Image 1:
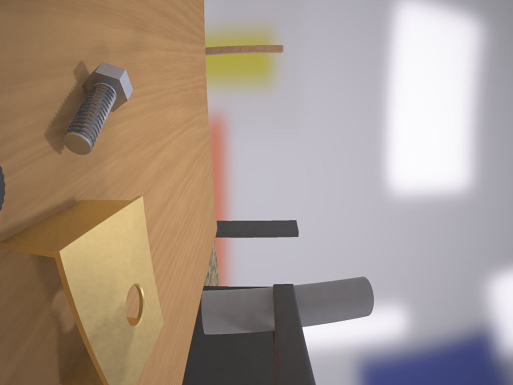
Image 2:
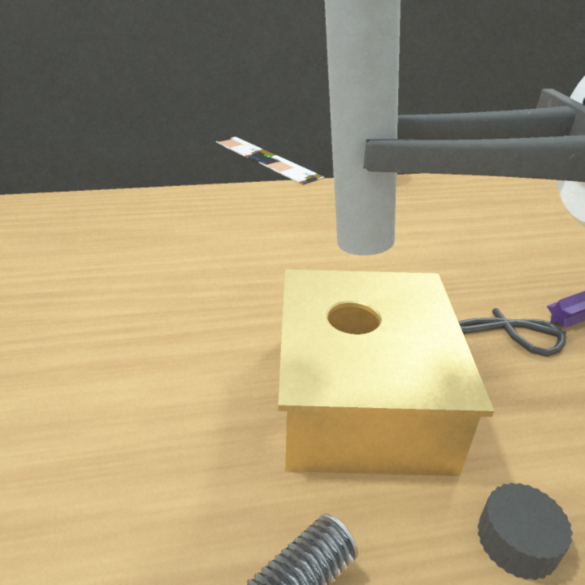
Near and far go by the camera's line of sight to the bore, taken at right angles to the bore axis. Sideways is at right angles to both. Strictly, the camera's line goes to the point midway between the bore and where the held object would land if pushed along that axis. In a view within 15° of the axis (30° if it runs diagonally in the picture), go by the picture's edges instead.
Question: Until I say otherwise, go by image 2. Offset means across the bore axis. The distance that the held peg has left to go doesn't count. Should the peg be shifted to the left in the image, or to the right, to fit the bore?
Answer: It should be shifted to the left.
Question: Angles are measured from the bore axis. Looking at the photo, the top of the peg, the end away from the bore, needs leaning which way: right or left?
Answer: right
